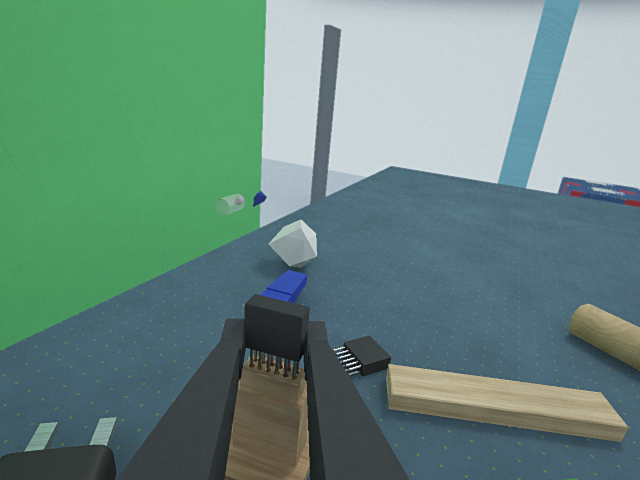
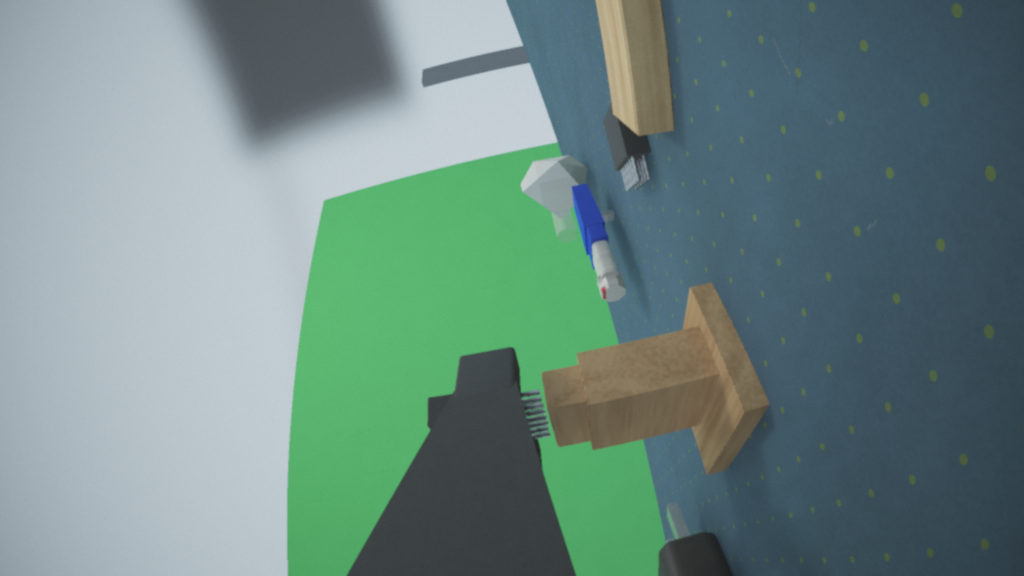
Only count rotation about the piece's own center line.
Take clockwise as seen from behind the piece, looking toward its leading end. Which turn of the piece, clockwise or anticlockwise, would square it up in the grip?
anticlockwise
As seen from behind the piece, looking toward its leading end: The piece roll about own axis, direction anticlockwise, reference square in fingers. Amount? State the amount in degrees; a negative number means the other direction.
-21.3
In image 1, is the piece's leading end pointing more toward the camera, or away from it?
away
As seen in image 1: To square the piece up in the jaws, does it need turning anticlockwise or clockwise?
anticlockwise
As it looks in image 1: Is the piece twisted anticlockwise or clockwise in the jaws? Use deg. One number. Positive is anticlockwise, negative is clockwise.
-21.3
